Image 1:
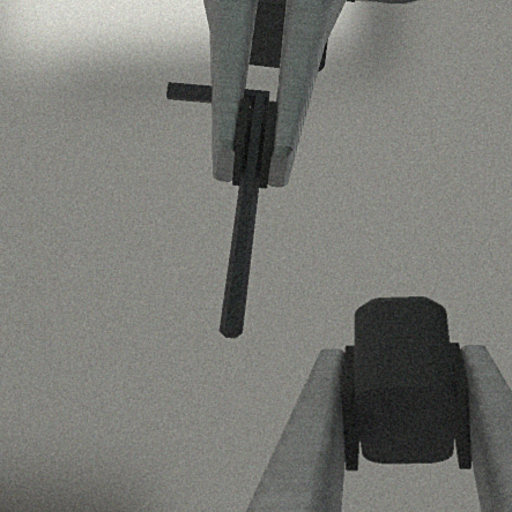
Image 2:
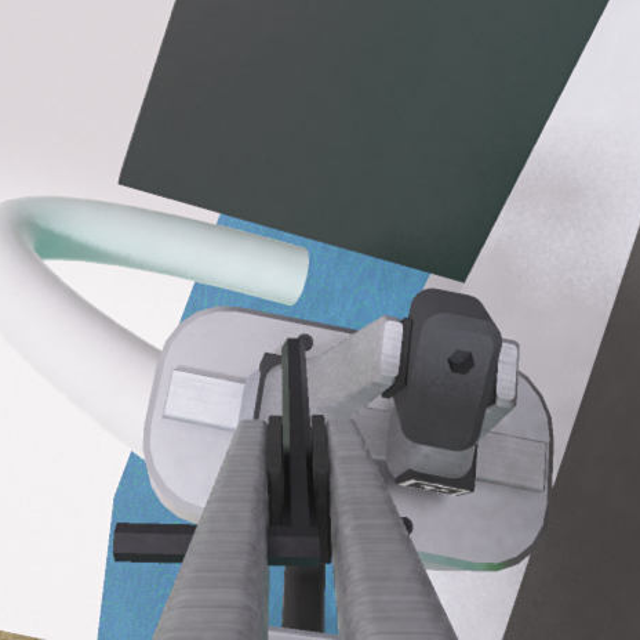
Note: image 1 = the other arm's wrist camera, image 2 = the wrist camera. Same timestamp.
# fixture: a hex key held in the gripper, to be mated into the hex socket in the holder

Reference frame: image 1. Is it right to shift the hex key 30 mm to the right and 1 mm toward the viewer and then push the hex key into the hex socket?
Not yet. Roll the hex key 11° clockwise, as seen from its rear end. Then make that move, and slide it straight in.
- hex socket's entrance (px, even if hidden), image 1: [404, 348]
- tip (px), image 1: [230, 333]
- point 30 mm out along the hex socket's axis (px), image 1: [396, 210]
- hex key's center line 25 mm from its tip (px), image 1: [245, 219]
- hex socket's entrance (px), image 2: [461, 362]
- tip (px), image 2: [293, 347]
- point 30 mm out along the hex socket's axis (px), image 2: [500, 442]
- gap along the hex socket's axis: 2 mm
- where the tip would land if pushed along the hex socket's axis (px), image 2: [293, 341]
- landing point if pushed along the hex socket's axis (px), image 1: [229, 346]
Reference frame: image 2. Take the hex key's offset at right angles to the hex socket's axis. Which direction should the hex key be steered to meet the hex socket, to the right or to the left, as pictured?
It should be steered to the right.
